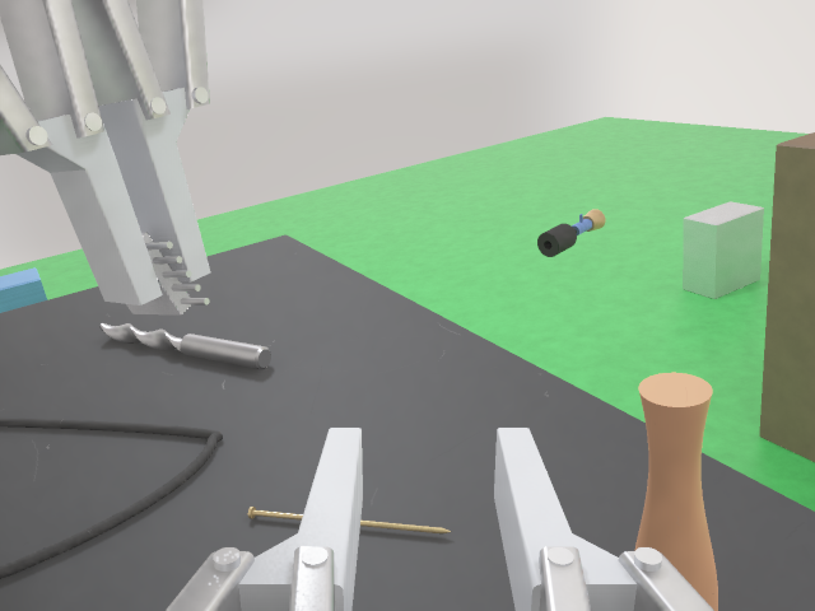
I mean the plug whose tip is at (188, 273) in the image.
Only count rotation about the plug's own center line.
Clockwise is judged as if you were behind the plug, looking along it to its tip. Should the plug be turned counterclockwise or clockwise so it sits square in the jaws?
Counterclockwise
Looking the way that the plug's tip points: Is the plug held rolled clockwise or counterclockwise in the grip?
Clockwise
